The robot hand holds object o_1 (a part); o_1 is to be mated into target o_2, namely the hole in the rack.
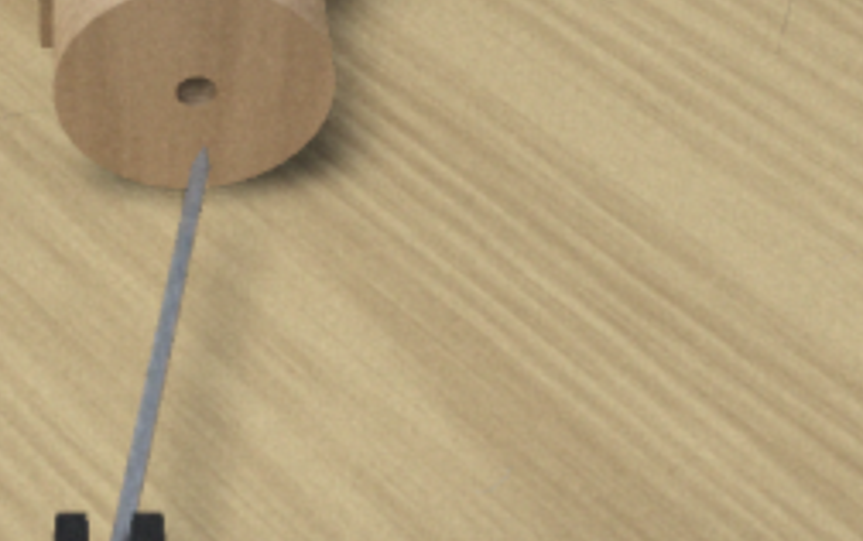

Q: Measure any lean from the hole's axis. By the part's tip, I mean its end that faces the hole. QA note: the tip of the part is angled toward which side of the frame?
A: Right
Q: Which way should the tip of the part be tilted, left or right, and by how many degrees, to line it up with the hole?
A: Left, 12 degrees
